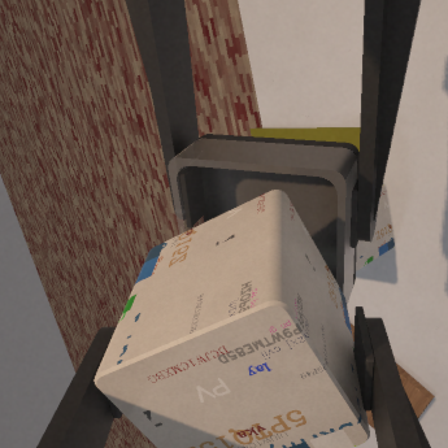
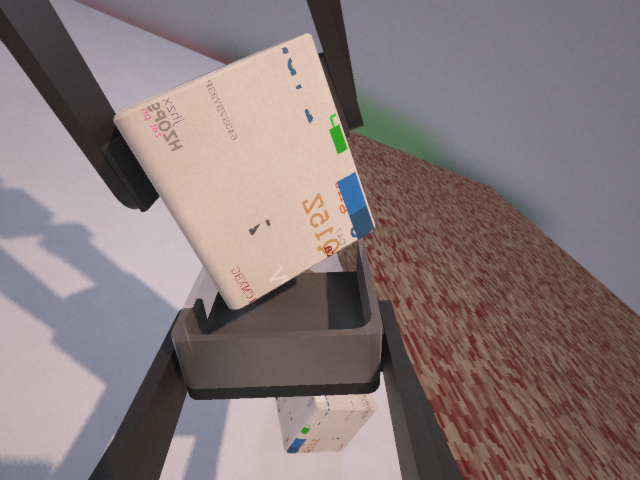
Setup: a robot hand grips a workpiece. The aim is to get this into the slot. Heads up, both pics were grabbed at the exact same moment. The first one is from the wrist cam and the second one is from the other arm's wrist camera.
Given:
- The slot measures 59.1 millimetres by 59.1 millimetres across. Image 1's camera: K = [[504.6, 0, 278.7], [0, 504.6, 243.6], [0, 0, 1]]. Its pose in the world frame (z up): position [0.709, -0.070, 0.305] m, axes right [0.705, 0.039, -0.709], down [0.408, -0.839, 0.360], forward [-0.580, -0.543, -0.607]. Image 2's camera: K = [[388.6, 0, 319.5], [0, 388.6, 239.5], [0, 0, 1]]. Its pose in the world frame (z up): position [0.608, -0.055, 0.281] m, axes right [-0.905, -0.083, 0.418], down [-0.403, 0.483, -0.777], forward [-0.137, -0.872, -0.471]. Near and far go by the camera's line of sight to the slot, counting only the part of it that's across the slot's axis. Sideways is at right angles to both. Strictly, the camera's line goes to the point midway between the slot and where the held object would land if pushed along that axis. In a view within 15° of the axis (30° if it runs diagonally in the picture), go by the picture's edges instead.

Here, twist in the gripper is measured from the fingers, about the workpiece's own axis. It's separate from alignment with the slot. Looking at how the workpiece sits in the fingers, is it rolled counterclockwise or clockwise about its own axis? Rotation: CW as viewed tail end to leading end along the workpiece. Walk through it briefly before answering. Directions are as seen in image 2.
Across its leading end, its midline runs from (218, 277) to (340, 209)
Square in the fingers, that would run from (218, 262) to (349, 219)
So it's rolled about 25° counterclockwise
=> counterclockwise

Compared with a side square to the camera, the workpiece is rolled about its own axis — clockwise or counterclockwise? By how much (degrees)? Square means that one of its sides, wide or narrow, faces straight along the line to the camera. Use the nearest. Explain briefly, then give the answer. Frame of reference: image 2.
Across its leading end, its midline runs from (218, 277) to (340, 209)
Square to the camera, that would run from (217, 273) to (345, 212)
So it's rolled about 9° counterclockwise
=> counterclockwise, 9°

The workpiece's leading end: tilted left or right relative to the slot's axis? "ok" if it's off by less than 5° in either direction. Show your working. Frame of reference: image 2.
Leading end at (282, 242)
50 mm back along its center line: (219, 111)
If it were straight, that would be at (267, 100)
The difference has a component of 49.4 px left
At about 3.26 px/mm, that's 49.4 / 3.26 = 15.2 mm
Its tail end leans asin(15.2 / 50) = 18° that way, so its leading end points right
=> right

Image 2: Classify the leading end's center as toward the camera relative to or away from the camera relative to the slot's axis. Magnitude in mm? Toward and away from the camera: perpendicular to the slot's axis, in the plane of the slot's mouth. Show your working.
Image 2: leading end at (282, 242), slot at (283, 276)
Image 1: leading end at (249, 277), slot at (257, 245)
Let g be the gap along the axis, d the offset away from image 2's camera, and s the offset to the right in image 2
s ≈ 0.9 mm
In image 2 it looks 12.7 mm out along the axis: 0.83 g + 0.55 d = 12.7
In image 1 it looks 4.0 mm across the axis (right is positive): 0.64 d - 0.77 s = 4.0
Solving: g = 10.4 mm, d = 7.3 mm
=> away, 7.3 mm

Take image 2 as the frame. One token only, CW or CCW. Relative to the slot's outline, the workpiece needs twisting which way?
CW

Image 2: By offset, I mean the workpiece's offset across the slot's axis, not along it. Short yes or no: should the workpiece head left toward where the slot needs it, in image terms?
Yes

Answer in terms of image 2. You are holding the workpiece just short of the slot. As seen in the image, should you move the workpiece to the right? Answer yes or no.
No

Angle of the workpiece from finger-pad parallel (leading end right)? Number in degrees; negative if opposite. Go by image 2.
0
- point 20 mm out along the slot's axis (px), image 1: (237, 275)
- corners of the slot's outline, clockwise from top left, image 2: (220, 240), (356, 235), (374, 328), (178, 335)
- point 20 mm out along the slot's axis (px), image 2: (278, 227)
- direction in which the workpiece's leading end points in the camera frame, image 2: [0.35, 0.82, 0.46]
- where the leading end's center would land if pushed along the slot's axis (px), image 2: (284, 265)
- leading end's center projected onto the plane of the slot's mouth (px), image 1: (259, 262)

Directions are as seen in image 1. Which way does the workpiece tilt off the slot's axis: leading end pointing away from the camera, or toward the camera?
away
